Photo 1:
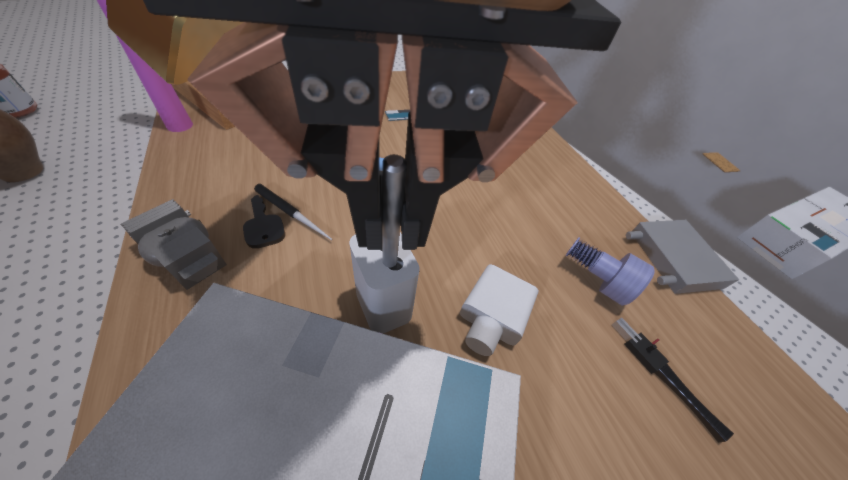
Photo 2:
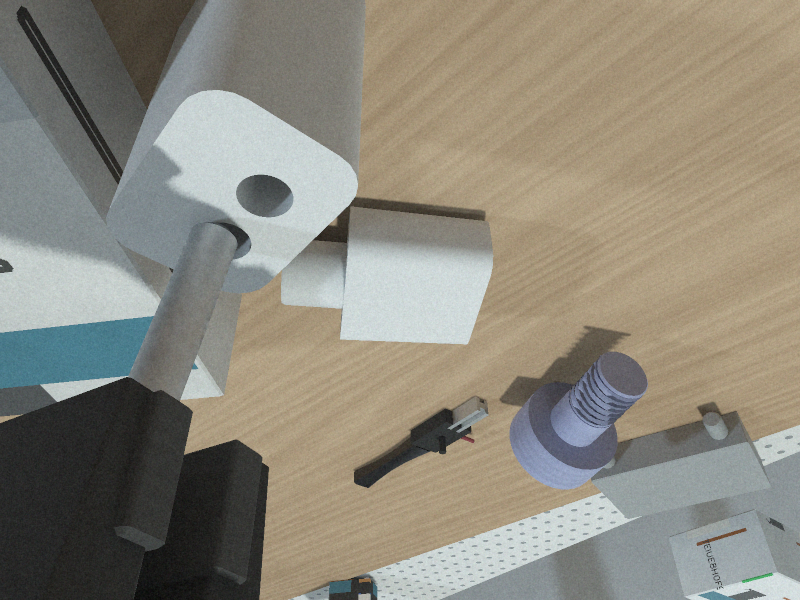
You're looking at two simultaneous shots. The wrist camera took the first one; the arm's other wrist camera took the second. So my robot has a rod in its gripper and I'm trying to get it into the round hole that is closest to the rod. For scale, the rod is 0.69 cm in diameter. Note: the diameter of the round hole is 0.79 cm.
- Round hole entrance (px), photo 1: (395, 263)
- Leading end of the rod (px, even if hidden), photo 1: (389, 261)
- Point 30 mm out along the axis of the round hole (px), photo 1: (397, 220)
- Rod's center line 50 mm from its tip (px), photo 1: (392, 199)
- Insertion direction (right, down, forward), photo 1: [-0.10, 0.62, 0.77]
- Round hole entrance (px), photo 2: (224, 241)
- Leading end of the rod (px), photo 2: (216, 232)
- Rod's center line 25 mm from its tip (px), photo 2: (156, 384)
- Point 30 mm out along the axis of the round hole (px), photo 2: (186, 419)
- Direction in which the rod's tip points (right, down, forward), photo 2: [0.16, -0.81, 0.57]
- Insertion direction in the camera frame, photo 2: [0.00, -0.76, 0.65]
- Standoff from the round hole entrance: 1 mm
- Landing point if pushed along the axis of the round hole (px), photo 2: (217, 229)
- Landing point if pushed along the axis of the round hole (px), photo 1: (389, 262)
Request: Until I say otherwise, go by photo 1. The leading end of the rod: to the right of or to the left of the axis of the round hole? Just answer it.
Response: Left
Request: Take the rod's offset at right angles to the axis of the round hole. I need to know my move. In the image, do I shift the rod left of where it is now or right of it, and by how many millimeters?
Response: Right of it, 3 mm
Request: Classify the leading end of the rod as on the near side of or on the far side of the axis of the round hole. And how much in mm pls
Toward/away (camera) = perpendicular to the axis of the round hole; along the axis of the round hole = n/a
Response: Far side, 1 mm
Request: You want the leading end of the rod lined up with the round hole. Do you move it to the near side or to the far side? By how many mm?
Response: Near side, 1 mm
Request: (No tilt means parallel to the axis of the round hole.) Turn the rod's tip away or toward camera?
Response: toward
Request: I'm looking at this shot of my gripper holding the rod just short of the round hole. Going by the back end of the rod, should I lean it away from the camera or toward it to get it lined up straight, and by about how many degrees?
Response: Away from the camera, 11°
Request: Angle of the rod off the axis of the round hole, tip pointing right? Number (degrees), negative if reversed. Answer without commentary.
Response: -1
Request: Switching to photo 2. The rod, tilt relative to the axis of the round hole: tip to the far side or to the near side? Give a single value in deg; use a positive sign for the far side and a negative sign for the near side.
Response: -8
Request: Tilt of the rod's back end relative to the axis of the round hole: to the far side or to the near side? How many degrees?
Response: Far side, 8 deg
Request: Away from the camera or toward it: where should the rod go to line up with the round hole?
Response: Away from it
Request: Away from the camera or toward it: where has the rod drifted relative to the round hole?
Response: Toward it
